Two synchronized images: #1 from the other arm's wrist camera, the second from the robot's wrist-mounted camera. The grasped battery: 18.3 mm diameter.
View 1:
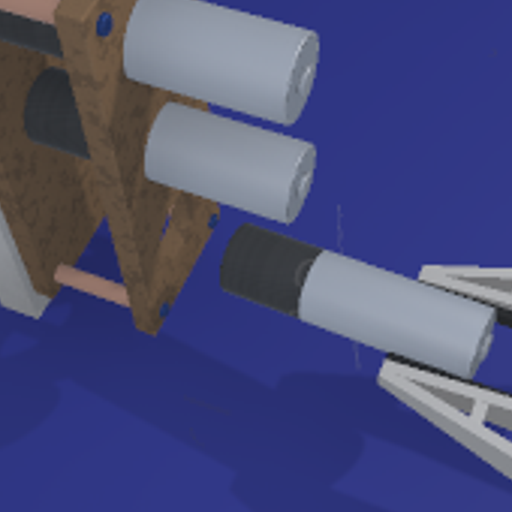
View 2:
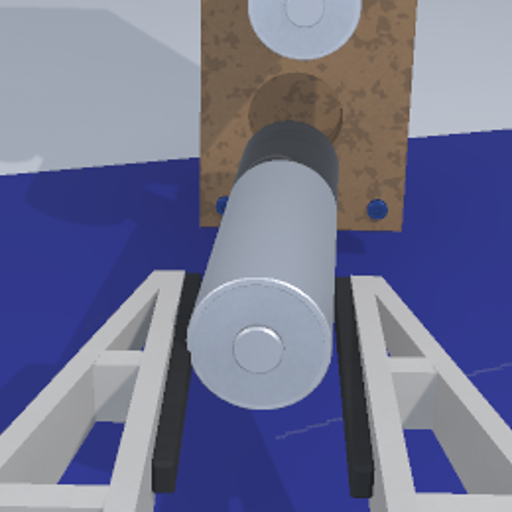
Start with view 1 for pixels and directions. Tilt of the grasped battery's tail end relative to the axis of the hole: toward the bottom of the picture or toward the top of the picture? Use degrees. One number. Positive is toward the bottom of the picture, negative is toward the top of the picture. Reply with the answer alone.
+1

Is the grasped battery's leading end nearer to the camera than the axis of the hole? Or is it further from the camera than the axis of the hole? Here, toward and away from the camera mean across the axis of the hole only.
Further

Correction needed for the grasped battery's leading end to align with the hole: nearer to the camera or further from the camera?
Nearer

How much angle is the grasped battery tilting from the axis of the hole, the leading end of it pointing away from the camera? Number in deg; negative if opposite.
+6

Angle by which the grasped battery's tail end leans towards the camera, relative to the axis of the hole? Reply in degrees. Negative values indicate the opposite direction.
+6
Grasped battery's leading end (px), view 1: (235, 256)
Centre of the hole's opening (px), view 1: (177, 225)
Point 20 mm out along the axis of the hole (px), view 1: (249, 249)
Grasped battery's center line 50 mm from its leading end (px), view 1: (421, 323)
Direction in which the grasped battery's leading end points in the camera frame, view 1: [-0.88, -0.33, 0.34]
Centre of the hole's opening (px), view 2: (295, 116)
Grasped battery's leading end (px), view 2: (289, 166)
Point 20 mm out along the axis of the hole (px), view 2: (297, 157)
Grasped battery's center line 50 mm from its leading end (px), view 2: (268, 290)
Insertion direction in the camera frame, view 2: [0.01, -0.30, 0.96]
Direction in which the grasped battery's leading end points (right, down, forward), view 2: [0.07, -0.22, 0.97]
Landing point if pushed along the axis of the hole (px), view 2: (289, 132)
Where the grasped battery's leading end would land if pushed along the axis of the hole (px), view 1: (176, 237)

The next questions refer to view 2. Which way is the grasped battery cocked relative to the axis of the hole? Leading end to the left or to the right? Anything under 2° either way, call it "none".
Right

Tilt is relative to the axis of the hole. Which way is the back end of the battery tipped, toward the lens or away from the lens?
Toward the lens

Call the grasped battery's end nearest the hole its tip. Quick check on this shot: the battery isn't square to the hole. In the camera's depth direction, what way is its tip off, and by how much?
Away from the camera, 5°

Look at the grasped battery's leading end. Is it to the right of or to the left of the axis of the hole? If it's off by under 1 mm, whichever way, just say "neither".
Left
